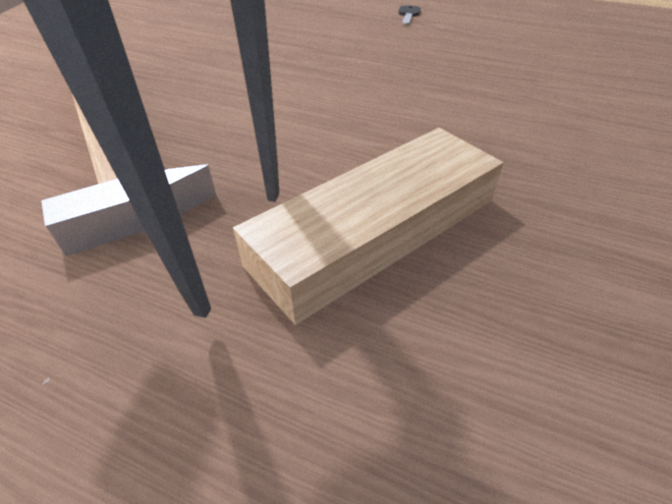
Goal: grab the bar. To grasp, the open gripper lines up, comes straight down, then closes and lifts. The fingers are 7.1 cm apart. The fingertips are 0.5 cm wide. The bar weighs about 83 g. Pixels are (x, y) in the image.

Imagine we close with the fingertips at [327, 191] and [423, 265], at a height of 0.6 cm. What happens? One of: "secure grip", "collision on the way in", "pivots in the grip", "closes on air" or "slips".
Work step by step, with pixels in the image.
Way in: clear.
The fingers overlap it by 1.9 cm from their tips.
Width at the pads: 4.3 cm
Once gripped, the pads press on it head-on.
Weight: about 83 g
Center of mass: [377, 212], 0.3 cm horizontally from the middle of where it's gripped
The pads can hold that.
Answer: secure grip
